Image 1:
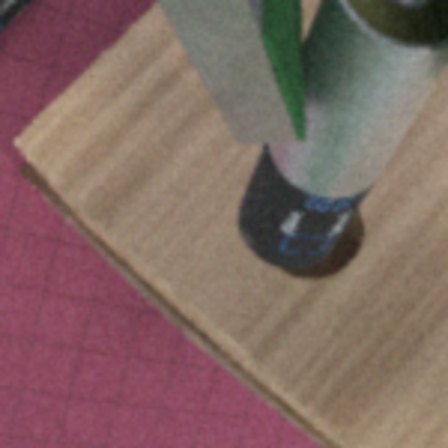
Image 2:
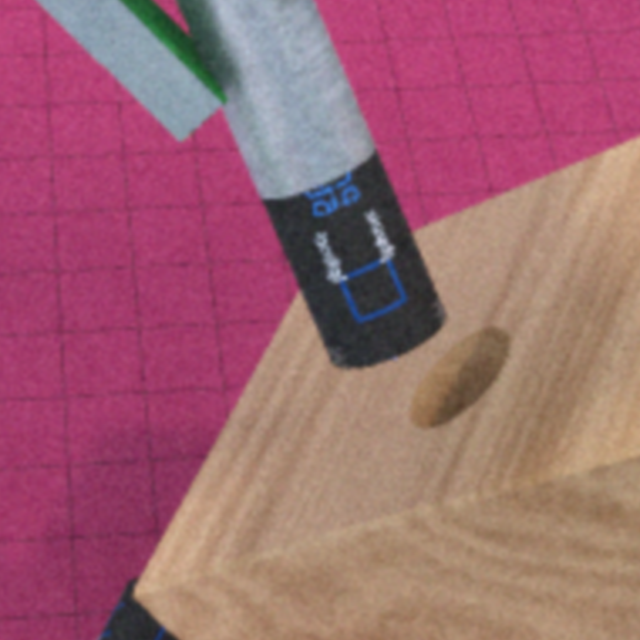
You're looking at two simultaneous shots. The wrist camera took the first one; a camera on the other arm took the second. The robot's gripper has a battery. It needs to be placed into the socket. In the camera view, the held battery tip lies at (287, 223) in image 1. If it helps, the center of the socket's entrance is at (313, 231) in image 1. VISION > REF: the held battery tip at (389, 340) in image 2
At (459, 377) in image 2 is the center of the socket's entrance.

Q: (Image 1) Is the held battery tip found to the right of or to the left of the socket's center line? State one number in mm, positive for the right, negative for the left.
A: -4
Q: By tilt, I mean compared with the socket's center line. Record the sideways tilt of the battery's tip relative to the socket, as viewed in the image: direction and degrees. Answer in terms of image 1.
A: Left, 21°
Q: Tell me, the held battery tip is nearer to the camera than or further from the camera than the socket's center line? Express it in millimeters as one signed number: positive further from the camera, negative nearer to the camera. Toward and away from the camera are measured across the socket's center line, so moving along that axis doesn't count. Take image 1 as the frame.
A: -2
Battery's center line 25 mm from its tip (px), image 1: (322, 153)
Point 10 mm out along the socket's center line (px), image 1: (307, 212)
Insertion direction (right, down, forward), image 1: [0.03, 0.51, 0.86]
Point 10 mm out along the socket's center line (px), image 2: (415, 332)
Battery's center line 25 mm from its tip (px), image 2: (324, 186)
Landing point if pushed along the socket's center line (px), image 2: (448, 400)
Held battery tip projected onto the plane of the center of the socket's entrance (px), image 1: (296, 247)
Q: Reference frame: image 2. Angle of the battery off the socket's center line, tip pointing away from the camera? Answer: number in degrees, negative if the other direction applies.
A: -3
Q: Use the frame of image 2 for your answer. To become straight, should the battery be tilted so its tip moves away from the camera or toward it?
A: It should be tilted so its tip moves away from the camera.
